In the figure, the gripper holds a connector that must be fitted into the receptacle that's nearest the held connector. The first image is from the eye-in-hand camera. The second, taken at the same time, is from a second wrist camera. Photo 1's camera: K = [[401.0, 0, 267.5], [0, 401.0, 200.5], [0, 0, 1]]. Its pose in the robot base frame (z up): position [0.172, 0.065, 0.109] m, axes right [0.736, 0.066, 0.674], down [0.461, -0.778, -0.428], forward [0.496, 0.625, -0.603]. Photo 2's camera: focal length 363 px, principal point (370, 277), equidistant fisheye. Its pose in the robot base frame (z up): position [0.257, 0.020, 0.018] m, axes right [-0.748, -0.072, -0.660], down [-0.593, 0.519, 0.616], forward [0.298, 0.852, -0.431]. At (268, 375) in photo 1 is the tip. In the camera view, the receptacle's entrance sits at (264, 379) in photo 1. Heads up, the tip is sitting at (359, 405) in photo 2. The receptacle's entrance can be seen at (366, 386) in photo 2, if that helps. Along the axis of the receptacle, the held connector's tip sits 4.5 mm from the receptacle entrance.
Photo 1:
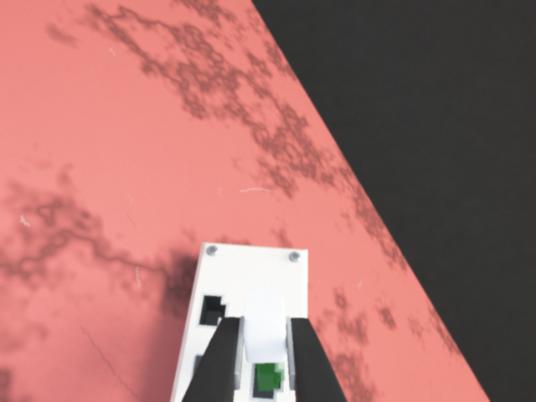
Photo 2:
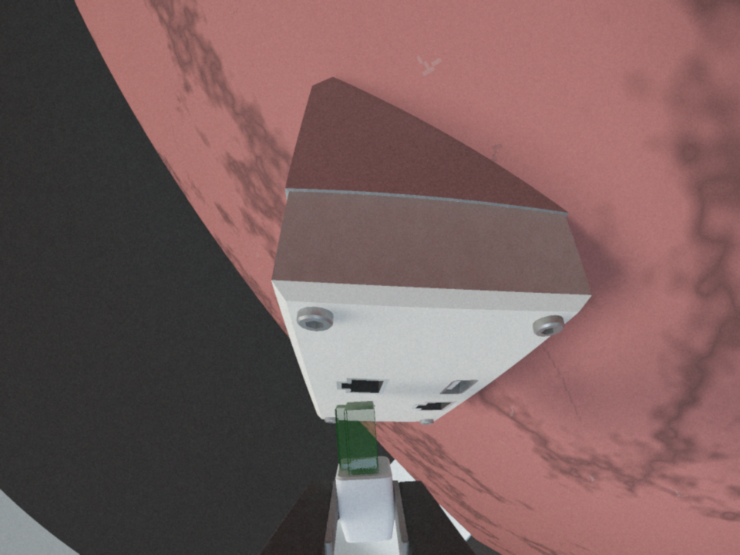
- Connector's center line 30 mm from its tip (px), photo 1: (263, 309)
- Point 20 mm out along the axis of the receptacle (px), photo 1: (265, 361)
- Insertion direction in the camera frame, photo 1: [-0.03, 0.62, 0.78]
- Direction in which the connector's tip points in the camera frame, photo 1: [0.05, 0.87, 0.50]
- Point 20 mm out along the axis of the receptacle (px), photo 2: (364, 472)
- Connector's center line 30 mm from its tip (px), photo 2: (368, 520)
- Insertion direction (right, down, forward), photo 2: [0.01, -0.85, 0.52]
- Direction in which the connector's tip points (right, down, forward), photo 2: [-0.06, -0.98, 0.17]
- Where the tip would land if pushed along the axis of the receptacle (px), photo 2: (359, 386)
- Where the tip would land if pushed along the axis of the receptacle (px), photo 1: (268, 379)
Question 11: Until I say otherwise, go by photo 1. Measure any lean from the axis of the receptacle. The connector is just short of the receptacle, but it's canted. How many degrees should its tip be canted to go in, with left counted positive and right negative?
+5°
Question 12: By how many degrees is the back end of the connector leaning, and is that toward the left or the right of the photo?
5°, toward the left.
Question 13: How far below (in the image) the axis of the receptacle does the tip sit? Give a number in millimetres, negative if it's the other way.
0
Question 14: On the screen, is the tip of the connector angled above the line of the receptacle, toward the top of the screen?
No
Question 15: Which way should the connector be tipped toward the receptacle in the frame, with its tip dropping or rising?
rising
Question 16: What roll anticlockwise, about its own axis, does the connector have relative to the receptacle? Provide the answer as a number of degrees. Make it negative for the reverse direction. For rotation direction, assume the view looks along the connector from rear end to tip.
4
